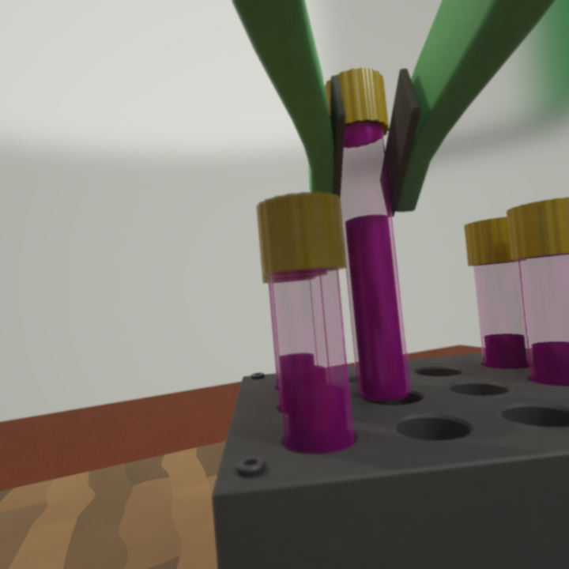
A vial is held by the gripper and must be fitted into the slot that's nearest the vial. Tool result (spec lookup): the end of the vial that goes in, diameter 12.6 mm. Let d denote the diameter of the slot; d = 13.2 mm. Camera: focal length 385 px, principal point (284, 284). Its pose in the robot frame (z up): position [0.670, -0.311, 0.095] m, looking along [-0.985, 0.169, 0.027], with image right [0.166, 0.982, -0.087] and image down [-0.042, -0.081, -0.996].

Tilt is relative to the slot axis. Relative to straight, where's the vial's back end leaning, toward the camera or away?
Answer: It's leaning away from the camera.

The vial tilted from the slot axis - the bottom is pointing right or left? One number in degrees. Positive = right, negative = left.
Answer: 1

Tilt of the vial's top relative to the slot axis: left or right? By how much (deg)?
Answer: 1° left

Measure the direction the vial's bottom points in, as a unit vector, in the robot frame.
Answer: [0.05, -0.01, -1.00]

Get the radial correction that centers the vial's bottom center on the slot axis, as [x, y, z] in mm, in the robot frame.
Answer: [0.5, 2.0, 0.0]

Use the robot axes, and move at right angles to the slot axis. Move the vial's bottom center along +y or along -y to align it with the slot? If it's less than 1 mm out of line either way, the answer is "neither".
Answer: +y
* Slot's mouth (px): (393, 396)
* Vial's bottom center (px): (384, 395)
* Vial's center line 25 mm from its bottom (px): (373, 293)
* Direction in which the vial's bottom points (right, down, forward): [0.08, 0.99, -0.08]
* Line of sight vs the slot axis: 75°
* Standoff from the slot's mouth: 0.4 mm
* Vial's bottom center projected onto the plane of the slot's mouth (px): (384, 397)
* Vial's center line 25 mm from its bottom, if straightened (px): (374, 293)
